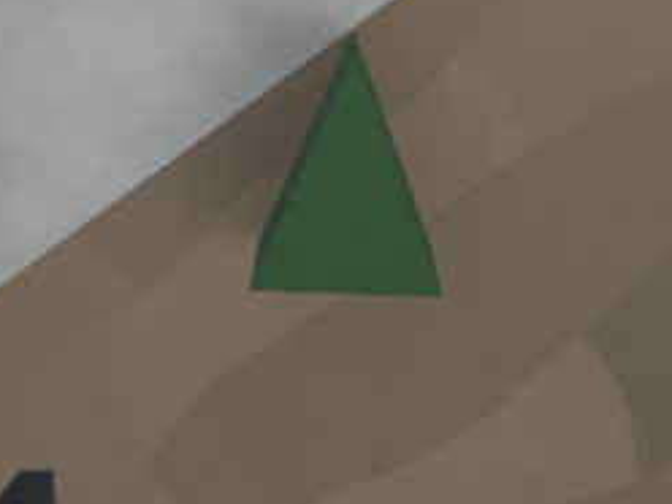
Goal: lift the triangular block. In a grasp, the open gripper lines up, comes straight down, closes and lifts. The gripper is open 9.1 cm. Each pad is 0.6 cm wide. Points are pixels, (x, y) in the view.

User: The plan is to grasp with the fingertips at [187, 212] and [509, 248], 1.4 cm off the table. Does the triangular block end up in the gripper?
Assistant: Yes
